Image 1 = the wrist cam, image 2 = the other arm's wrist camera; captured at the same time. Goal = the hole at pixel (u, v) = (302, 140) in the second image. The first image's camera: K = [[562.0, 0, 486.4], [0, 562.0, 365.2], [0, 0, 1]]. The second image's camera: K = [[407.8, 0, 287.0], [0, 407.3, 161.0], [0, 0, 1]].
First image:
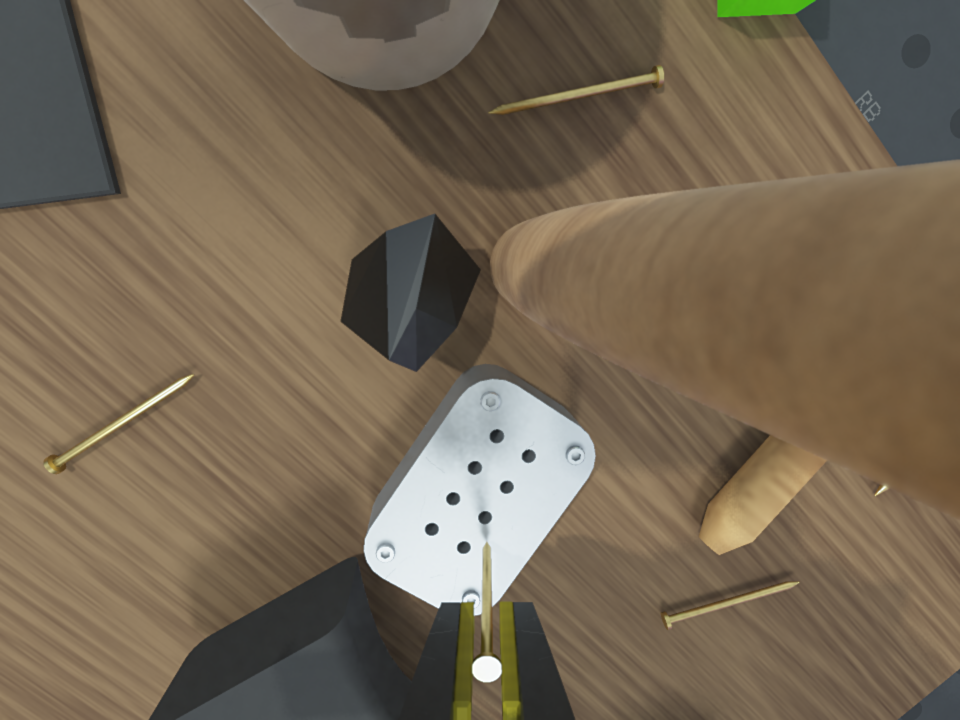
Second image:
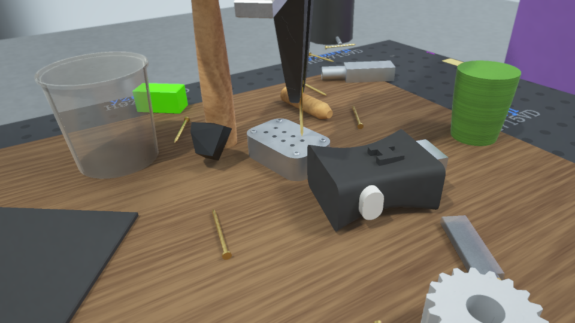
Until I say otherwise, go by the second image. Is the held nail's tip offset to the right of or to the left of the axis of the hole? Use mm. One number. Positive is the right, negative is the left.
-0.1

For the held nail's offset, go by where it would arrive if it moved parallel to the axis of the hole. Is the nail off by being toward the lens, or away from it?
Away from the lens, 5.0 mm.

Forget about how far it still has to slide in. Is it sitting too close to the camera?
No

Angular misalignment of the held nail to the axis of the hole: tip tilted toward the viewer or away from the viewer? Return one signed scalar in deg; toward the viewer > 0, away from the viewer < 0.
-5

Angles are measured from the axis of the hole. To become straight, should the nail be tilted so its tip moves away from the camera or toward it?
It should be tilted so its tip moves toward the camera.
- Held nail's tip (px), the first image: (486, 541)
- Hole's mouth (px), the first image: (463, 547)
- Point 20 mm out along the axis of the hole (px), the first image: (470, 605)
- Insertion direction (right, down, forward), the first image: [-0.10, -0.20, 0.97]
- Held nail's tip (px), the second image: (302, 136)
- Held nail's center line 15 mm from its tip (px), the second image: (301, 115)
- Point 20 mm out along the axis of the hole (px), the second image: (301, 109)
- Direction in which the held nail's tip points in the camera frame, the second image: [0.04, 0.80, 0.60]
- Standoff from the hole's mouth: 0.2 mm
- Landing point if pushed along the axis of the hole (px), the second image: (302, 136)
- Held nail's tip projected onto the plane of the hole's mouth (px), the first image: (486, 541)

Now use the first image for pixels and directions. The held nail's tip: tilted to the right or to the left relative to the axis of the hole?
Right

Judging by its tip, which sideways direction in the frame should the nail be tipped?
Left
